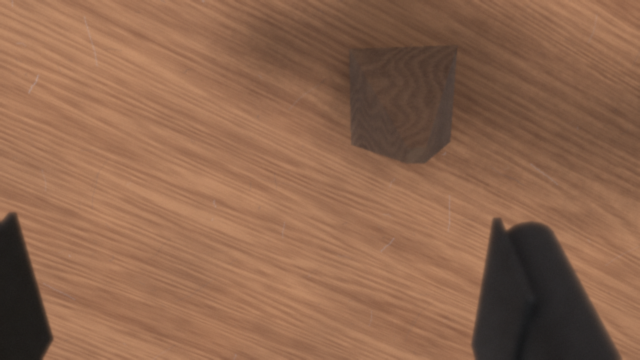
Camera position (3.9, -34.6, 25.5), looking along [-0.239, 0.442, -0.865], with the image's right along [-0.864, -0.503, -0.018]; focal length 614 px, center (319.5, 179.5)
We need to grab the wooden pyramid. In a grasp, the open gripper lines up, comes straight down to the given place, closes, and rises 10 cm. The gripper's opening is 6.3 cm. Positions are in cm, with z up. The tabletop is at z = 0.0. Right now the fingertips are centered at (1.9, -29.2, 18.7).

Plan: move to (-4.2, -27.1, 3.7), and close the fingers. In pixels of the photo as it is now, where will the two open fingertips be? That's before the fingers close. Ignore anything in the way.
(331, 133) and (491, 135)

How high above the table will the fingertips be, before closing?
3.7 cm

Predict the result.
It's held firmly, and lifts cleanly.

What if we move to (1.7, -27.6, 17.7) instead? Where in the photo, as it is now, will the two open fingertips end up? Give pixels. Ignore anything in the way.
(47, 310) and (419, 315)

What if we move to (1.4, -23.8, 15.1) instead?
(51, 344) and (320, 348)

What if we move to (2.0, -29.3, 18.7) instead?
(31, 276) and (476, 282)

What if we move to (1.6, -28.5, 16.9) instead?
(87, 246) and (447, 251)
